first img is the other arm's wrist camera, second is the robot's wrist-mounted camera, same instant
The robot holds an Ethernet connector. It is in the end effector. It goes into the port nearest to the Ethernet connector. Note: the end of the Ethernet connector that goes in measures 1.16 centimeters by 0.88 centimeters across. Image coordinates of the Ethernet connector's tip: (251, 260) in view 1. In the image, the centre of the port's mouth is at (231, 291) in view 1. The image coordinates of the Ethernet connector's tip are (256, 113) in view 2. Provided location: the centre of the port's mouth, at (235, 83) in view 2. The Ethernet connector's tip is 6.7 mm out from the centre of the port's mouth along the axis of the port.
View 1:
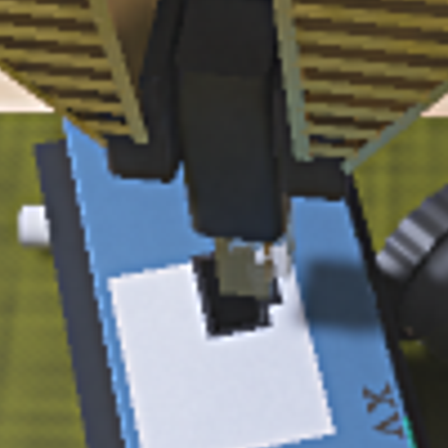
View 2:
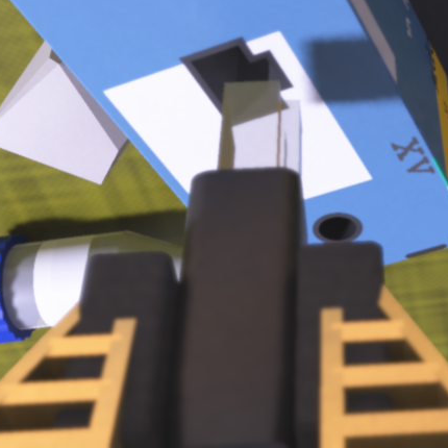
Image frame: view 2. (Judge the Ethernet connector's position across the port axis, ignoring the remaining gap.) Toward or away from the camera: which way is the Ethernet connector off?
Toward the camera
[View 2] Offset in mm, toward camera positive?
1.5 mm
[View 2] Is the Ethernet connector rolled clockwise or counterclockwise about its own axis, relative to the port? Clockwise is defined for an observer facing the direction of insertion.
Clockwise
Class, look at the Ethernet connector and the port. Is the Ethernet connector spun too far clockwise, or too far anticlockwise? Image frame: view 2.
clockwise
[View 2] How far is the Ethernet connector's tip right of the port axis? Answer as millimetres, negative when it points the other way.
2.9
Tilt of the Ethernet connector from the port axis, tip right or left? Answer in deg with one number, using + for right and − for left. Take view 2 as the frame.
0
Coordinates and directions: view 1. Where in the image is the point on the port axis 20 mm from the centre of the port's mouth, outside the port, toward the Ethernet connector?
(220, 206)
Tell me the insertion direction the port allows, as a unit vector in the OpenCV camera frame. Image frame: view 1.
[0.02, 0.49, 0.87]
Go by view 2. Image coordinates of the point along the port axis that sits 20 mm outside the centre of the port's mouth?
(226, 203)
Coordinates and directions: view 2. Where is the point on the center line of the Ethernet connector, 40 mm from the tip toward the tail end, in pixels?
(239, 411)
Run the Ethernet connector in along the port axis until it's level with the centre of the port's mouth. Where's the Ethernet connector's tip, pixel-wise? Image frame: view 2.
(259, 77)
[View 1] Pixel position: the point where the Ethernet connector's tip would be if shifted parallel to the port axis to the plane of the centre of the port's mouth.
(254, 287)
